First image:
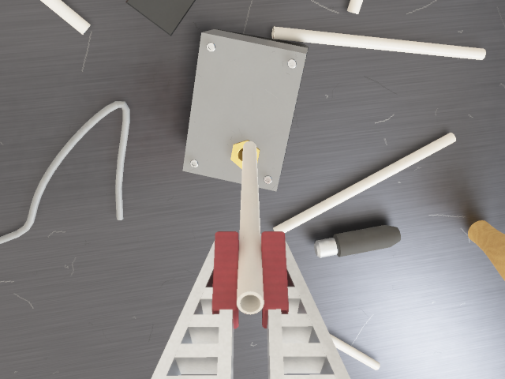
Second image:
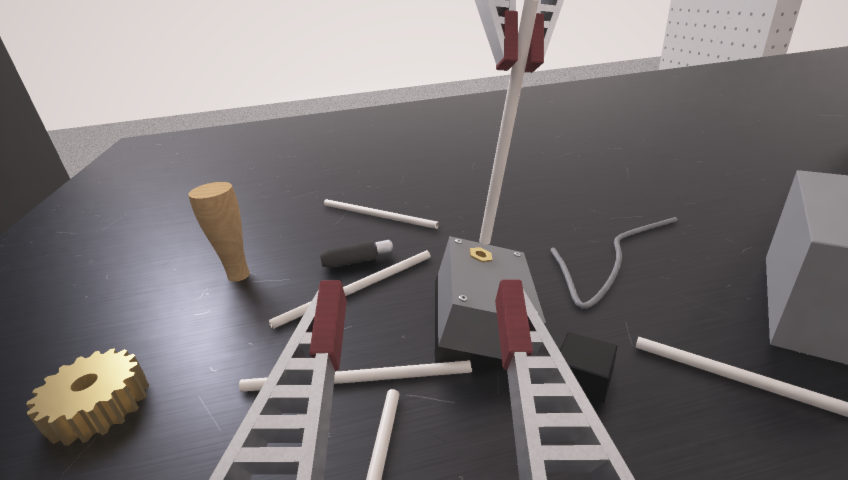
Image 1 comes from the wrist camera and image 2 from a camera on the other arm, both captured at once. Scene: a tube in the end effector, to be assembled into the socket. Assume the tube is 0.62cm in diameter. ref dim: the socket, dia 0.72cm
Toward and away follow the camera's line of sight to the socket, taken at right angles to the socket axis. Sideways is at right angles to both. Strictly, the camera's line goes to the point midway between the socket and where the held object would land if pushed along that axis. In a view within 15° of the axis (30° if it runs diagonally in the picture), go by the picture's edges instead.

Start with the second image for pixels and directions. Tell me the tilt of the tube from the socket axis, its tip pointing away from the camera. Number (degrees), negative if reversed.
3

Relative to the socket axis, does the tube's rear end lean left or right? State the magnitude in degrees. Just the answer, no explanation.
7 degrees left

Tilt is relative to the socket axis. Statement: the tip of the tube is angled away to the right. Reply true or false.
true

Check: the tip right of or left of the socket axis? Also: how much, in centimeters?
0.05 cm left

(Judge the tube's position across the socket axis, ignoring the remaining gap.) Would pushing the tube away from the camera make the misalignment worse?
No

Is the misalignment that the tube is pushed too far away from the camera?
No
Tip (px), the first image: (249, 147)
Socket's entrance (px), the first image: (245, 155)
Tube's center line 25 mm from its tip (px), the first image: (249, 164)
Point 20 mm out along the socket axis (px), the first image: (238, 167)
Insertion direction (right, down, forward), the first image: [0.13, -0.36, 0.93]
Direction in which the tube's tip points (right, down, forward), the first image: [-0.01, -0.37, 0.93]
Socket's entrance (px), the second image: (481, 253)
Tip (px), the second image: (484, 241)
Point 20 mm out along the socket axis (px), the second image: (491, 225)
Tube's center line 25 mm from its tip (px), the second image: (492, 202)
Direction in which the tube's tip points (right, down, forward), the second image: [-0.10, 0.85, 0.51]
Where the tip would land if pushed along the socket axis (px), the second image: (478, 260)
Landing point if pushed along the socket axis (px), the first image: (253, 140)

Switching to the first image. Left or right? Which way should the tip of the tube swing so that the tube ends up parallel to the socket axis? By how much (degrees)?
7 degrees right

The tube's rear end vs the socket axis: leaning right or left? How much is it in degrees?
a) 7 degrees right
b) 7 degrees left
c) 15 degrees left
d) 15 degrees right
a
